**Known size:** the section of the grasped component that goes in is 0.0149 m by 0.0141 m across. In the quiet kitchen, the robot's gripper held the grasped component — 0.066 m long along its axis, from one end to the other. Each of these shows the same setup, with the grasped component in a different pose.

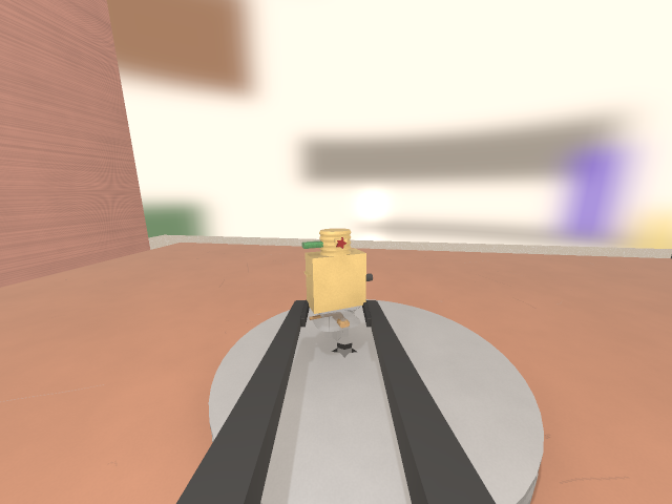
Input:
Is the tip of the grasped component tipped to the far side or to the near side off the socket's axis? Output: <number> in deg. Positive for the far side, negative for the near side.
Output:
-1
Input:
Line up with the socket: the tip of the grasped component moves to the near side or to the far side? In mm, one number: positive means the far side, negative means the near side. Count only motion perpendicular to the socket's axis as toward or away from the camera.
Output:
-4.1
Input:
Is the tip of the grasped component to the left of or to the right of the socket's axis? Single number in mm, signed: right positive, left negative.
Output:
-5.0
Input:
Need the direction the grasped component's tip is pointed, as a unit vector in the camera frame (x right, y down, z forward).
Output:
[0.01, 0.98, 0.22]

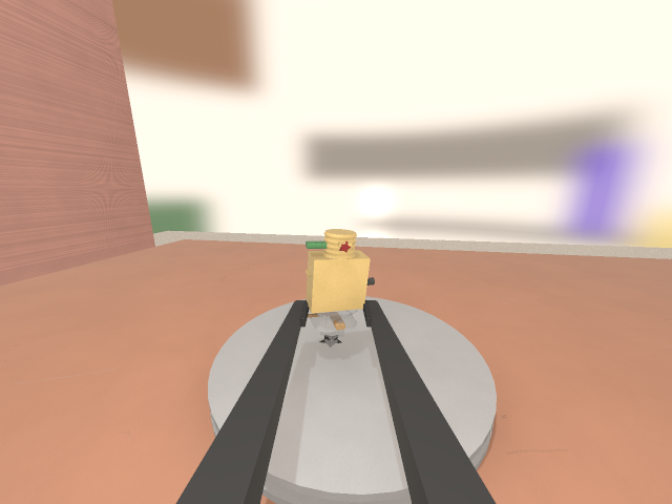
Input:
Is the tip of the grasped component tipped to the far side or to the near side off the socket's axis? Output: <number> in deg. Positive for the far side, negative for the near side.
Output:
3
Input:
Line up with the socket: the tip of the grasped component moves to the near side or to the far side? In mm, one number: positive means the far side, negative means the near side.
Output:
9.9
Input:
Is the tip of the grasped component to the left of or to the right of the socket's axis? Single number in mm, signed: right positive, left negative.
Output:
0.7
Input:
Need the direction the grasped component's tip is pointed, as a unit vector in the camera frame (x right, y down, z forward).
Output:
[-0.08, 0.95, 0.30]

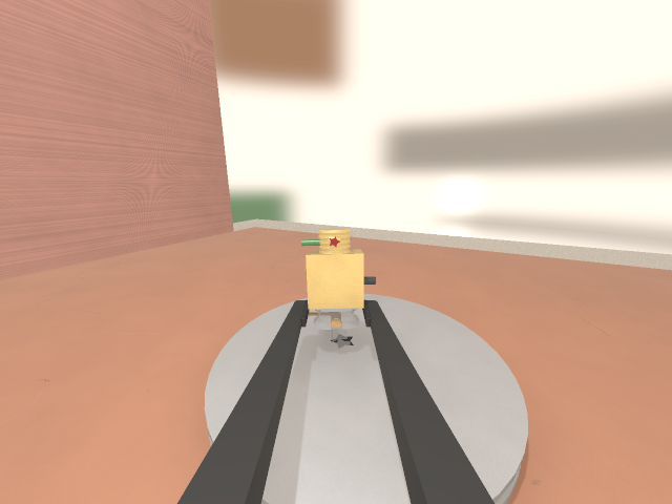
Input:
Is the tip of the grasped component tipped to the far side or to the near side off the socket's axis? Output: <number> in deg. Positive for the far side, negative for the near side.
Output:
-6
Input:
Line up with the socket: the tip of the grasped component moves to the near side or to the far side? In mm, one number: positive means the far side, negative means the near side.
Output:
3.2
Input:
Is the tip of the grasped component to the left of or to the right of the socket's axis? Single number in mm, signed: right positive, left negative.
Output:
-3.8
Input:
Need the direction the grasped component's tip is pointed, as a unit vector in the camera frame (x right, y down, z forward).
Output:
[0.02, 0.99, 0.16]

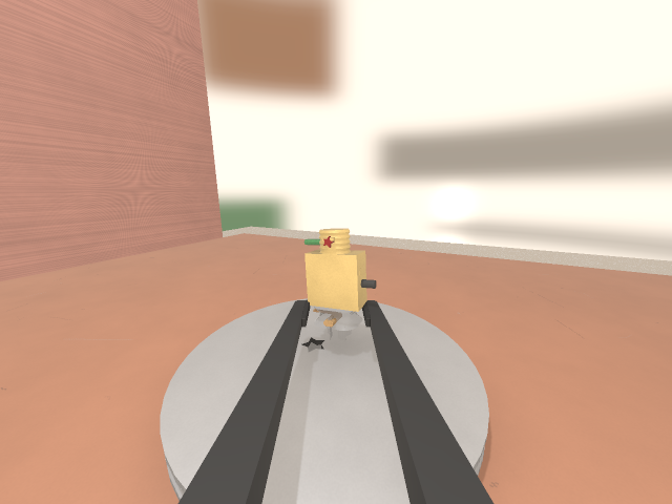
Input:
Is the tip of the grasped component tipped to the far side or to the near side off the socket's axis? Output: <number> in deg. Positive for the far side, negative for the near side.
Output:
-5
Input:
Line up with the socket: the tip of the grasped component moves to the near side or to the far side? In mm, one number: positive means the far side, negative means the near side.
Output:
1.7
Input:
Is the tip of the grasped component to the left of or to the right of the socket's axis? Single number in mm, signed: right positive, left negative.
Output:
15.7
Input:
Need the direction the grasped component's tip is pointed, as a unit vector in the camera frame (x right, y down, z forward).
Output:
[0.05, 0.99, 0.16]

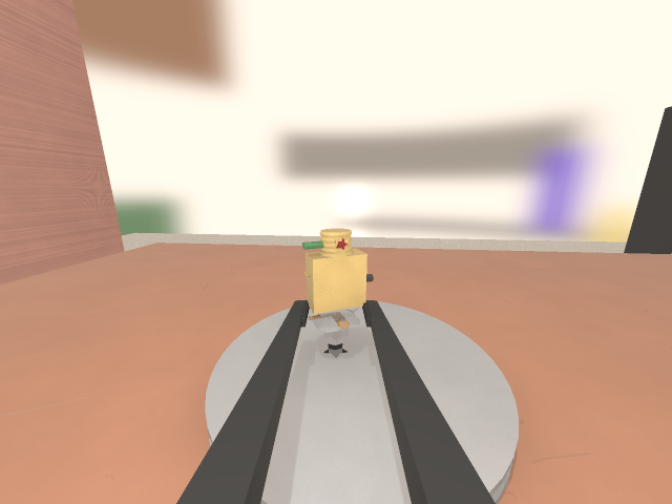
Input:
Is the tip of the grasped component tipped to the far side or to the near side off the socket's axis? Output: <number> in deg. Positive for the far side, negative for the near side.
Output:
0
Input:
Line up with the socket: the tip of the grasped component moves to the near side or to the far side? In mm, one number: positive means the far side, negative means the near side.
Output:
0.0
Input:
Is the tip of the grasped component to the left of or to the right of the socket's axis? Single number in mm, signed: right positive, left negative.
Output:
0.3
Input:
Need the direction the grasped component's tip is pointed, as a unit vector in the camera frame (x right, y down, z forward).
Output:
[0.00, 0.97, 0.24]

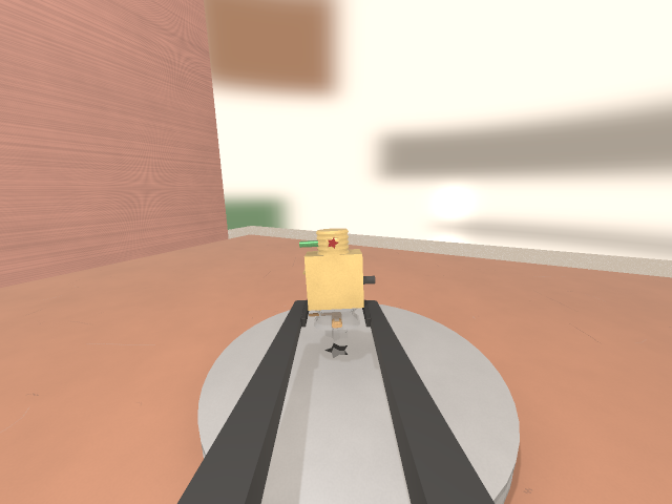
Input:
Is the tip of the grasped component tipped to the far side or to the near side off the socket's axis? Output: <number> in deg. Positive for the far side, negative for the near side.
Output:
-3
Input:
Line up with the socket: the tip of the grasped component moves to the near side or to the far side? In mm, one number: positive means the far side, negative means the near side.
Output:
1.6
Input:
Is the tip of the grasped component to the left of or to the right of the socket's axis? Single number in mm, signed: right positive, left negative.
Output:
0.2
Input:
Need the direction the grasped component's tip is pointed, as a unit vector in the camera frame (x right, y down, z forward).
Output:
[0.05, 0.98, 0.19]

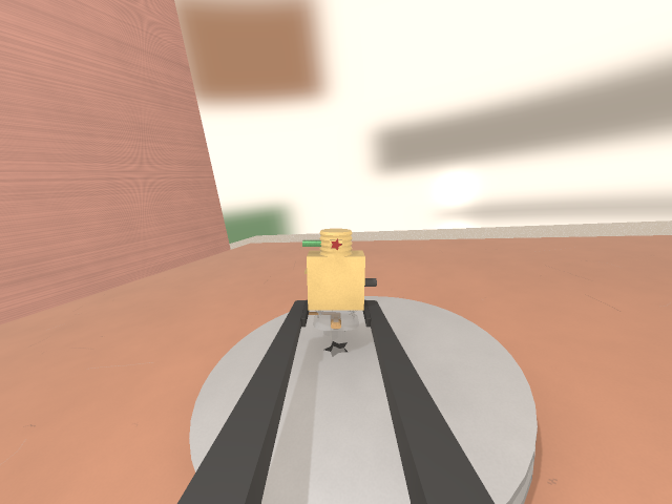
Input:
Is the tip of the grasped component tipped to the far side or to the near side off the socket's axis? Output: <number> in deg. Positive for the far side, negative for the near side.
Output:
1
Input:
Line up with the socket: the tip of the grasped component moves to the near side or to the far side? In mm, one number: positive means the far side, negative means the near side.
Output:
-6.2
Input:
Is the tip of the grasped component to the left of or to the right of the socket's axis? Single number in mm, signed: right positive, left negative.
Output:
0.6
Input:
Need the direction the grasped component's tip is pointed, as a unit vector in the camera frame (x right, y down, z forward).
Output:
[0.00, 0.97, 0.24]

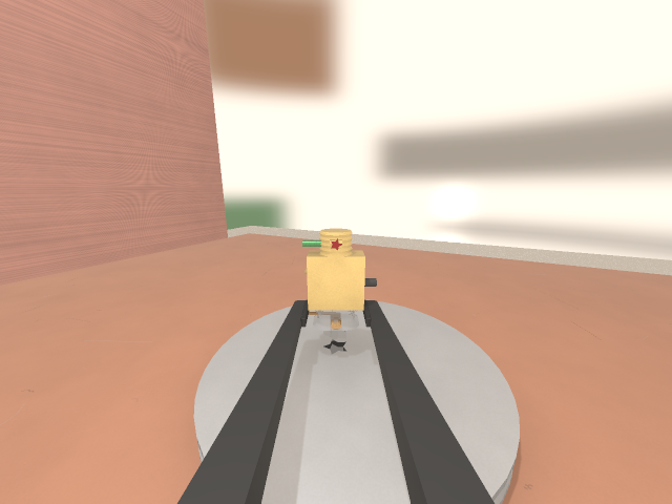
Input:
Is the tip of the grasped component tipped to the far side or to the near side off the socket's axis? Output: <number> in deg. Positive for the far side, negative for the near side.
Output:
0
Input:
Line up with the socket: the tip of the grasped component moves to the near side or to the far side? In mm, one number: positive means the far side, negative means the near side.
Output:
0.0
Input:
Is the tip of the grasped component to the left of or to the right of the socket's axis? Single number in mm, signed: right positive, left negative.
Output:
0.0
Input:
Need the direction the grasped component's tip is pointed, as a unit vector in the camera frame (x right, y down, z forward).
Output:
[0.00, 0.97, 0.24]
